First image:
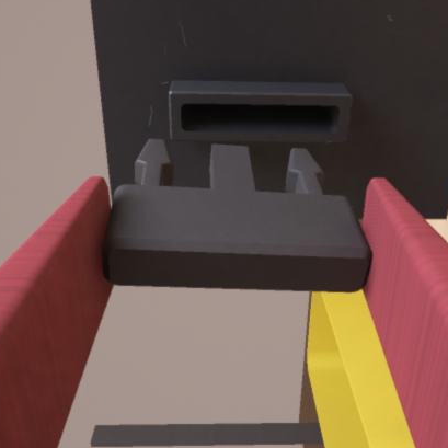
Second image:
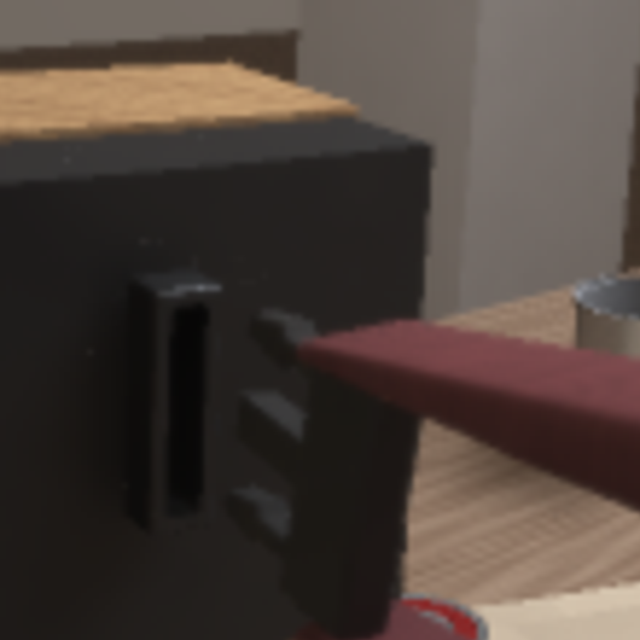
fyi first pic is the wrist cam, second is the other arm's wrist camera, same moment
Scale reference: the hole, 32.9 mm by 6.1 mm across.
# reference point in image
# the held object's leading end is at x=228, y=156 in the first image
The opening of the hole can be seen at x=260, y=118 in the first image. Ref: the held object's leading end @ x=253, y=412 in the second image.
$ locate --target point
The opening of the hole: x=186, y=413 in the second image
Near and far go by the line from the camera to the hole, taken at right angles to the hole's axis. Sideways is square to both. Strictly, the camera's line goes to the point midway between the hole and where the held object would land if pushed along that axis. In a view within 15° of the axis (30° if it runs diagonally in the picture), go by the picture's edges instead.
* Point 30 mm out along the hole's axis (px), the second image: x=305, y=491

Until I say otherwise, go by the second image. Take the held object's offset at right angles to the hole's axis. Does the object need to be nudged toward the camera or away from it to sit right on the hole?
Away from it

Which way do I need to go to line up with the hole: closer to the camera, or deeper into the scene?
Deeper into the scene.
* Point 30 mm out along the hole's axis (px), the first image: x=271, y=183

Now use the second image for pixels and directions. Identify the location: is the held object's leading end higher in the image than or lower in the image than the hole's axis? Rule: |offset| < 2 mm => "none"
Higher

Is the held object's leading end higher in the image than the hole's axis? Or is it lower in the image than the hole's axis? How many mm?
5.1 mm higher
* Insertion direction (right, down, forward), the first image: [-0.04, -0.50, 0.86]
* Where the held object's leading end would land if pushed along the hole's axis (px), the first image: x=227, y=120
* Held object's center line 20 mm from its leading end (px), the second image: x=331, y=474
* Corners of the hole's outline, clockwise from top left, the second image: x=171, y=307, x=208, y=302, x=201, y=513, x=165, y=520
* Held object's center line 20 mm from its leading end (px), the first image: x=235, y=218
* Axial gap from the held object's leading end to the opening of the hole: 18.0 mm

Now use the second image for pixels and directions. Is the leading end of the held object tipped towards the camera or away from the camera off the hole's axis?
Away
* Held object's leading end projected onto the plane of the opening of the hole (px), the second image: x=184, y=369

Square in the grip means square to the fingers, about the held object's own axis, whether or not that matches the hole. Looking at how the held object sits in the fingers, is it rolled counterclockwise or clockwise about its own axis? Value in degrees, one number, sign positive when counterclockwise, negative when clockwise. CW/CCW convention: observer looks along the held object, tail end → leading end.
-6

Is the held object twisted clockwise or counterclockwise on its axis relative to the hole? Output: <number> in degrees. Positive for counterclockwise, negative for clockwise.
-4

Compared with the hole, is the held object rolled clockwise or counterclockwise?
Clockwise
